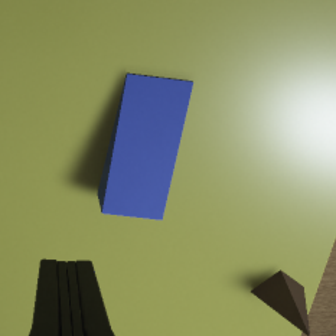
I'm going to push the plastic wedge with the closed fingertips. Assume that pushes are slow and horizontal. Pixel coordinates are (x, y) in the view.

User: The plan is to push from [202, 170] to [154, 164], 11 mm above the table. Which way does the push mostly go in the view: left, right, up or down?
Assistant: left

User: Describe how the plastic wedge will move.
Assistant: It slides along with almost no turn.
